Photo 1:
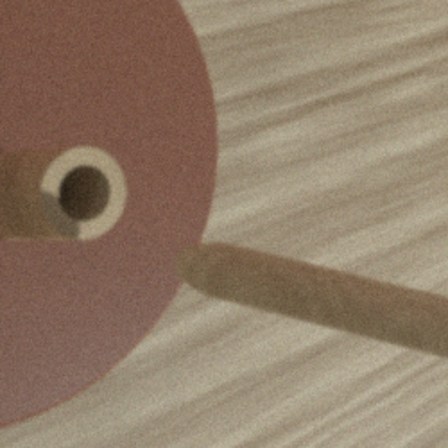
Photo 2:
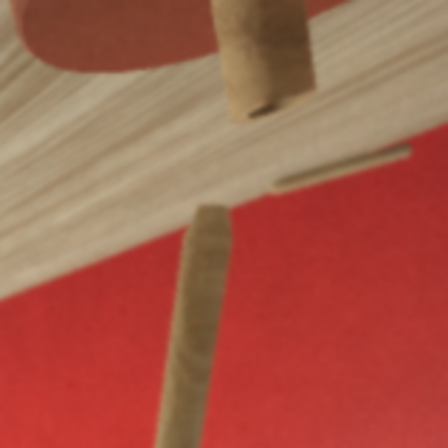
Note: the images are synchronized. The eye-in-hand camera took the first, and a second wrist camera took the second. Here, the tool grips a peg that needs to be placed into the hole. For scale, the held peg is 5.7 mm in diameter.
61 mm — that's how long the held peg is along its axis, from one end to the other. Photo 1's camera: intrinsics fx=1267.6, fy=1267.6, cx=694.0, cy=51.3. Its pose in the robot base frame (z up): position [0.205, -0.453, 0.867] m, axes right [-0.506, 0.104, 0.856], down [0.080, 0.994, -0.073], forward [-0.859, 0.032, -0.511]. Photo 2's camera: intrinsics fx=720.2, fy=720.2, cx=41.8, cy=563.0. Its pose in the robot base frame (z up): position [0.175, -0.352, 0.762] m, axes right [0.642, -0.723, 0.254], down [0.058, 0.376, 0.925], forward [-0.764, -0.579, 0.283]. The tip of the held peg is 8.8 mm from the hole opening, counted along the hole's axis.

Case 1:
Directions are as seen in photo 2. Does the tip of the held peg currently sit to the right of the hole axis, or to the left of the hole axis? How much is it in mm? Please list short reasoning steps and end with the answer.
Tip at [213, 206], hole at [273, 107]
Gap along the axis ≈ 8.8 mm
Pushed straight in, it lands at [198, 125]
Its miss has a component of 77.5 px to the left
Scale that way ≈ 9.36 px/mm
Offset = 77.5 / 9.36 = 8.3 mm
Answer: Left, 8.3 mm

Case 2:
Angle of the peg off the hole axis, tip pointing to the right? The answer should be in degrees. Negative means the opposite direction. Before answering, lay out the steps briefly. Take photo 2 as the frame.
Tip at [213, 206]
20 mm back along its center line: [187, 380]
If it were straight, that would be at [242, 375]
The difference has a component of 54.0 px to the left
At about 8.21 px/mm, that's 54.0 / 8.21 = 6.6 mm
Its rear end leans asin(6.6 / 20) = 19° that way, so its tip points to the right
Answer: 19

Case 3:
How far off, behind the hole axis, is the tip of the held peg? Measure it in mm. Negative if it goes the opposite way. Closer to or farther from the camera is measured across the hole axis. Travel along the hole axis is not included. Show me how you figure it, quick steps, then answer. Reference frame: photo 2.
Photo 2: tip at [213, 206], hole at [273, 107]
Photo 1: tip at [186, 261], hole at [84, 193]
Let g be the gap along the axis, d the offset away from photo 2's camera, and s the offset to the right in photo 2
s ≈ -8.3 mm
In photo 2 it looks 7.8 mm out along the axis: 0.98 g + 0.18 d + 0.01 s = 7.8
In photo 1 it looks 7.4 mm across the axis (down is positive): -0.92 d - 0.39 s = 7.4
Solving: g = 8.9 mm, d = -4.5 mm
Answer: -4.5
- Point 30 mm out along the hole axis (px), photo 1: [282, 187]
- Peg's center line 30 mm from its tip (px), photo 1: [442, 326]
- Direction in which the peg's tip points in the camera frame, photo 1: [-0.95, -0.16, 0.28]
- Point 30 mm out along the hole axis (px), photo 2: [311, 365]
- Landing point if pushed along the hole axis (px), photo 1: [133, 260]

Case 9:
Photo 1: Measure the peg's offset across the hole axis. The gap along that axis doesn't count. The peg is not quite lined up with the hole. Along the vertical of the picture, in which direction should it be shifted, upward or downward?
Upward

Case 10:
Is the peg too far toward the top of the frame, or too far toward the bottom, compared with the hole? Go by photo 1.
Too far toward the bottom

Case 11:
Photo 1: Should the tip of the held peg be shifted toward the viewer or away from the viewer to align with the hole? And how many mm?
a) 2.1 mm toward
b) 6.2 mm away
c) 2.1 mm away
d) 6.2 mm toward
d
